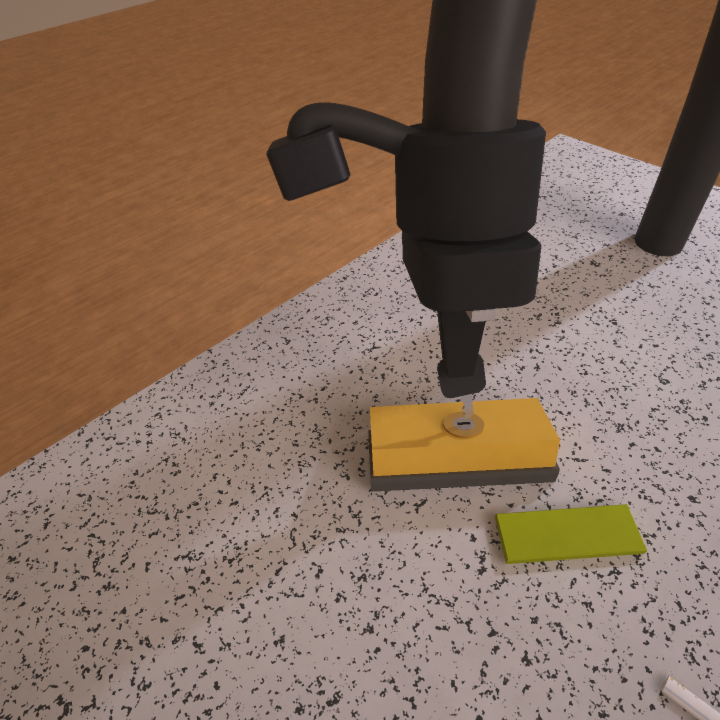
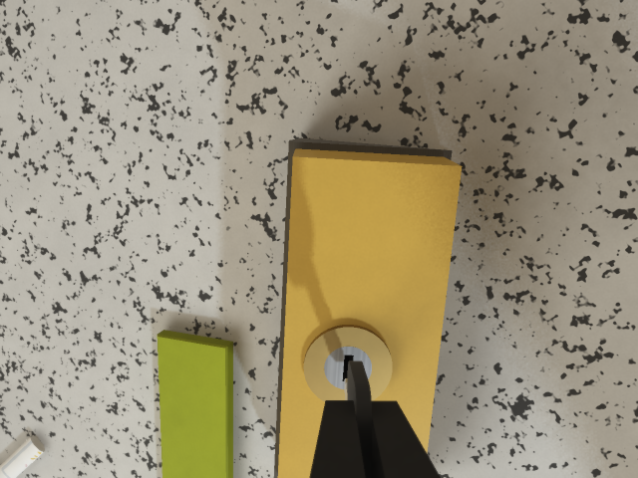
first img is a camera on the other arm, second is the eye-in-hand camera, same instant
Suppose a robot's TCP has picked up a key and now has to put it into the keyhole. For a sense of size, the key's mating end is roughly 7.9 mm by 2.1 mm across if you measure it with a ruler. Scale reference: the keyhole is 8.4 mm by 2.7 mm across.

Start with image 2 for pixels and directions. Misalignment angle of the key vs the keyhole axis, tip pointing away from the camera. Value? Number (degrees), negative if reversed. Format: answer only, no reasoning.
+9.3
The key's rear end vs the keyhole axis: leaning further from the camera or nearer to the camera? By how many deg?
nearer, 9.3°
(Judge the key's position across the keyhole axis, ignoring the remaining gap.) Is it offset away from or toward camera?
Away
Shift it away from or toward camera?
Toward
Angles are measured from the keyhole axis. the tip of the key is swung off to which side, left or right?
left
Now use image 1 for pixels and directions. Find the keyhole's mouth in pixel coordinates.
(463,423)
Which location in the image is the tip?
(468,417)
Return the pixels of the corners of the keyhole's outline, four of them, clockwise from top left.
(456,422), (469,421), (470,424), (457,425)
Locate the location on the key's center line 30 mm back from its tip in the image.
(462,378)
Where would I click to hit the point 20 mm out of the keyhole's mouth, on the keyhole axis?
(465,397)
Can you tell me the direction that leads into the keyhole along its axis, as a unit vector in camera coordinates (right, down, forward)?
[0.06, 0.86, 0.51]
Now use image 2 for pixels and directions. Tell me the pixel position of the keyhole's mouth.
(348,368)
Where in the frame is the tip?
(348,383)
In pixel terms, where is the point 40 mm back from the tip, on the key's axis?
(361,445)
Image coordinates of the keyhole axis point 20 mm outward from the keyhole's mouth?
(352,404)
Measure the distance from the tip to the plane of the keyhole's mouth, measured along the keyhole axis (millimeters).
4.6 mm
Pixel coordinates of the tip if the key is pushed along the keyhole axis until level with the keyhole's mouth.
(347,376)
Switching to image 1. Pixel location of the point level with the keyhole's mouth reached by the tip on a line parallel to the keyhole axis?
(467,423)
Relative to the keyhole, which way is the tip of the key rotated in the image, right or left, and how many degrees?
Right, 9.3 degrees
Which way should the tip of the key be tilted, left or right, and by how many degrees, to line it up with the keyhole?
Left, 9.3 degrees
